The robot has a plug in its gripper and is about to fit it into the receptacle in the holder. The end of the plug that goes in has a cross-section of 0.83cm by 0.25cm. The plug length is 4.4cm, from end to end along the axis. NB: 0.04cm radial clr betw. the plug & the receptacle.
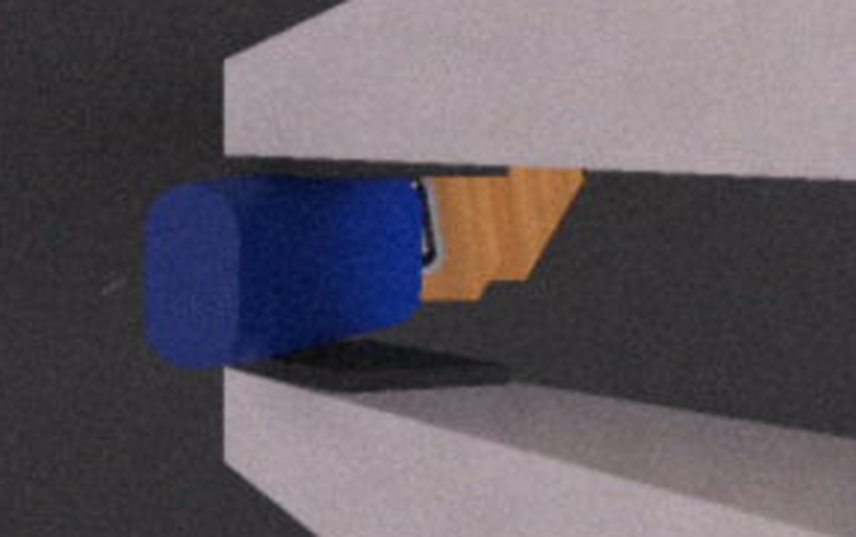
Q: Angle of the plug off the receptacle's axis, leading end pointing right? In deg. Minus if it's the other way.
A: 4
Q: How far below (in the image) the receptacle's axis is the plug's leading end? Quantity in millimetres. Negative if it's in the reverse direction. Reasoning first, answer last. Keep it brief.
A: Leading end at x=409, y=242, receptacle at x=414, y=221
Gap along the axis ≈ 10.6 mm
Pushed straight in, it lands at x=444, y=192
Its miss has a component of 34.0 px toward the top of the picture
Scale that way ≈ 10.22 px/mm
Offset = 34.0 / 10.22 = 3.3 mm
Final answer: -3.3
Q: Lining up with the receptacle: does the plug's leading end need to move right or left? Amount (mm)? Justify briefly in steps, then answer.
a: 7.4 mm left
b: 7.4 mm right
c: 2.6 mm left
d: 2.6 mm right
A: Leading end at x=409, y=242, receptacle at x=414, y=221
Gap along the axis ≈ 10.6 mm
Pushed straight in, it lands at x=444, y=192
Its miss has a component of 28.7 px right
Scale that way ≈ 11.07 px/mm
Offset = 28.7 / 11.07 = 2.6 mm
Final answer: c
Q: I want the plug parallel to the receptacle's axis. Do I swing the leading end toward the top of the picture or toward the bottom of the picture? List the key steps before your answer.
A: Leading end at x=409, y=242
30 mm back along its center line: x=273, y=263
If it were straight, that would be at x=288, y=413
The difference has a component of 131.6 px toward the top of the picture
At about 12.18 px/mm, that's 131.6 / 12.18 = 10.8 mm
Its rear end leans asin(10.8 / 30) = 21° that way, so its leading end points toward the bottom of the picture
Final answer: Up
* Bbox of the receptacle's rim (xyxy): [392, 175, 436, 267]
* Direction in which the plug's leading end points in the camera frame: [0.42, 0.00, 0.91]
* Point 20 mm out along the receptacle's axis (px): x=343, y=321
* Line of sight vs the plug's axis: 19°
